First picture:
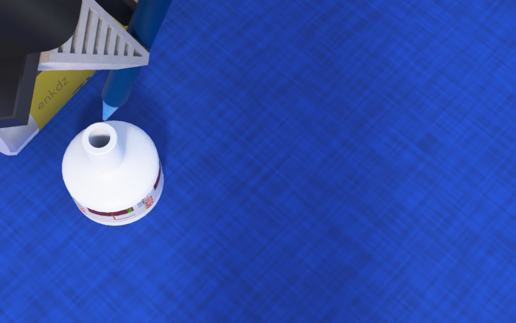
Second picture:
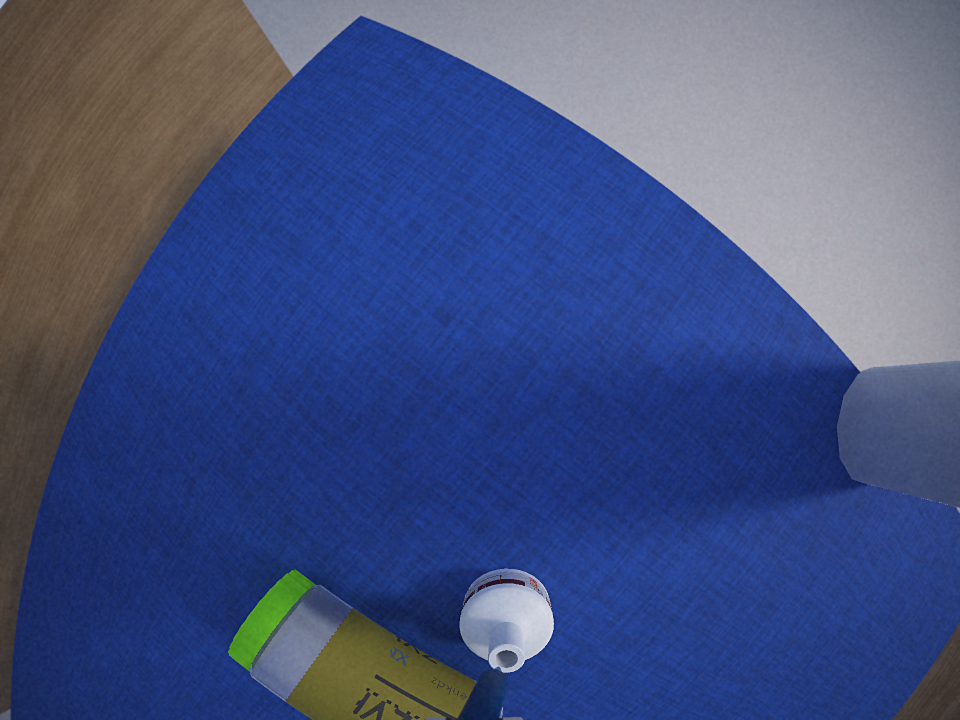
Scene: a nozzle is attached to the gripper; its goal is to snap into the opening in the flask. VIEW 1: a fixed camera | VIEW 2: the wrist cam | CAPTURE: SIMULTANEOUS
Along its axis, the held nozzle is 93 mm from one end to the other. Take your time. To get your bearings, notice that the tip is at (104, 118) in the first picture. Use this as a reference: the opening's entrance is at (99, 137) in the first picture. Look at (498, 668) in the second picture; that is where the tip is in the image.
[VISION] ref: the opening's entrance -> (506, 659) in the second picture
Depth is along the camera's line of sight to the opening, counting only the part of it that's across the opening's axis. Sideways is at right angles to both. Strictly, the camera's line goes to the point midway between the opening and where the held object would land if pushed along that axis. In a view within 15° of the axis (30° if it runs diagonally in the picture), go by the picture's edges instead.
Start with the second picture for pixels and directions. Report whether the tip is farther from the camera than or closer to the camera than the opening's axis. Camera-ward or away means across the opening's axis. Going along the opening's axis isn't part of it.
Closer
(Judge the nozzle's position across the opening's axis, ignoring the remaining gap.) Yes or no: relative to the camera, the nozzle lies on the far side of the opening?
No
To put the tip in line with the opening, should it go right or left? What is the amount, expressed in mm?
3.0 mm right
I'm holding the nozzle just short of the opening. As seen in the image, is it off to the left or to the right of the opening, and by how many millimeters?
To the left, 3.0 mm
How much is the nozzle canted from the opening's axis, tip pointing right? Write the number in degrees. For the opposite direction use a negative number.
4
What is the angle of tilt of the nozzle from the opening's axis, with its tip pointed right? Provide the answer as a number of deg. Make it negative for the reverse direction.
4
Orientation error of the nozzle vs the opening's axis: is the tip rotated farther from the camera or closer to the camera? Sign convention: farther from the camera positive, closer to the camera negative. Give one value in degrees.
20
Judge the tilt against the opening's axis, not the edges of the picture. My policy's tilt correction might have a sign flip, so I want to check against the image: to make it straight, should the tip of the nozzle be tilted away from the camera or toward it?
The tip should be tilted toward the camera.
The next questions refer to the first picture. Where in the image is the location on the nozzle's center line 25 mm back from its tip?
(117, 87)
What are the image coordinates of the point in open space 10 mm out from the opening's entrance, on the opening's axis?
(94, 127)
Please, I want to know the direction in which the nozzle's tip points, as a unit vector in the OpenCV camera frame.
[-0.34, 0.41, 0.84]
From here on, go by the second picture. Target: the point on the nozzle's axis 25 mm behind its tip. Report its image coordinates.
(491, 687)
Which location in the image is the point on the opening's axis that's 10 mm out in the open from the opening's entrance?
(506, 673)
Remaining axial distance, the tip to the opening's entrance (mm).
12.1 mm
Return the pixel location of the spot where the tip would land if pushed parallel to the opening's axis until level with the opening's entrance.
(498, 651)
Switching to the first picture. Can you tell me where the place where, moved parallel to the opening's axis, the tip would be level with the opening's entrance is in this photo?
(109, 131)
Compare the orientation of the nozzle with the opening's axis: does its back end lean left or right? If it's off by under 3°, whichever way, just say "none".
Right
